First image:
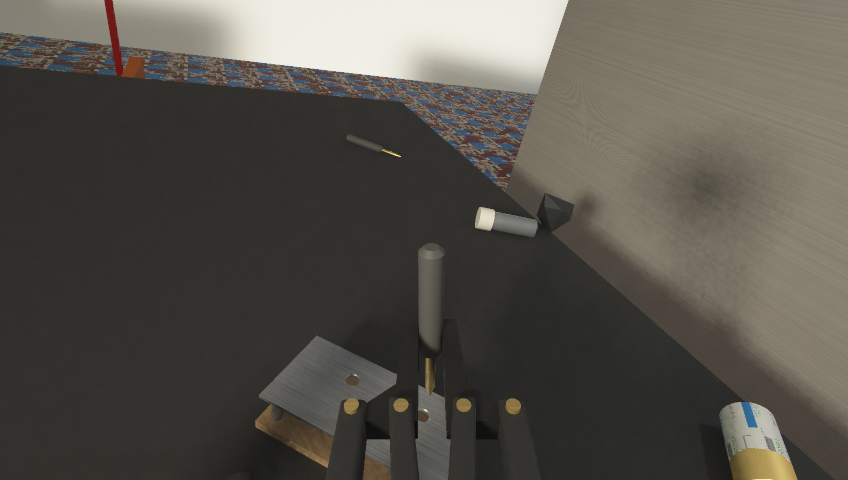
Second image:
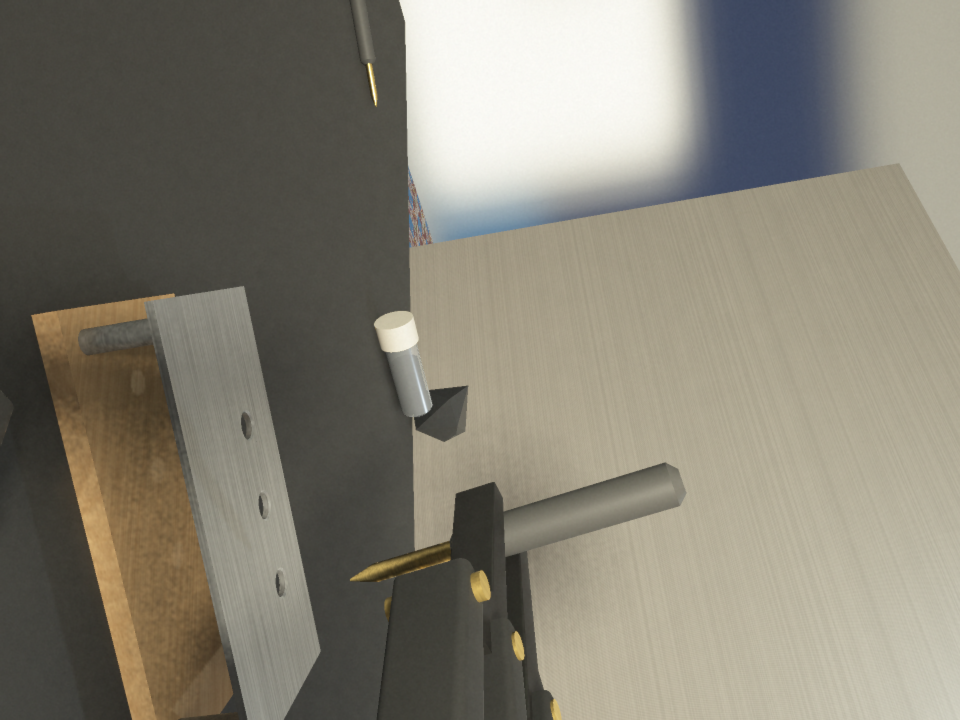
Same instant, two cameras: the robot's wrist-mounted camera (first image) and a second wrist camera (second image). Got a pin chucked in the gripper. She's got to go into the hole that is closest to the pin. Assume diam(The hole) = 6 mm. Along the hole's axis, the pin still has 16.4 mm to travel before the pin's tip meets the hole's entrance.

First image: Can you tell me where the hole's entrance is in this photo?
[422, 415]
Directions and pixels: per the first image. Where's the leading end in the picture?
[429, 395]
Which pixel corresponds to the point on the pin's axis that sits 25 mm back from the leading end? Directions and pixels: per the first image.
[430, 353]
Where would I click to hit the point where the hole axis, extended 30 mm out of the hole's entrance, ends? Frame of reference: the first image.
[437, 369]
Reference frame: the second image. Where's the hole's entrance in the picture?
[281, 582]
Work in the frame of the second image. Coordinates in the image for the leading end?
[350, 580]
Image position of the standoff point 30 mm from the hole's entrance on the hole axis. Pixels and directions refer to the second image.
[412, 566]
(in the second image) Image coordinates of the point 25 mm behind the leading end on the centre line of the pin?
[455, 548]
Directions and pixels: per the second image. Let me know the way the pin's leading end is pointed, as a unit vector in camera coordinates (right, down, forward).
[-0.93, 0.32, 0.19]
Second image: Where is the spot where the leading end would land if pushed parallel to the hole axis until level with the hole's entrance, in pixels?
[279, 589]
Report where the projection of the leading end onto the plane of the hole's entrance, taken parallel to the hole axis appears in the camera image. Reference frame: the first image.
[422, 419]
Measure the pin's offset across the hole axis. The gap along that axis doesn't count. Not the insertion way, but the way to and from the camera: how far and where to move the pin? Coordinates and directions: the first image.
2.0 mm farther from the camera
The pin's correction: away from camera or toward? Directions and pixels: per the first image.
Away from the camera.
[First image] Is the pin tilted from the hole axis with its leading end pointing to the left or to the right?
right
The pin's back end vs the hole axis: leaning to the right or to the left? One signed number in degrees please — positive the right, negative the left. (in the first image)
-11
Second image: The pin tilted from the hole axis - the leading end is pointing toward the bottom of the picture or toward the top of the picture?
down
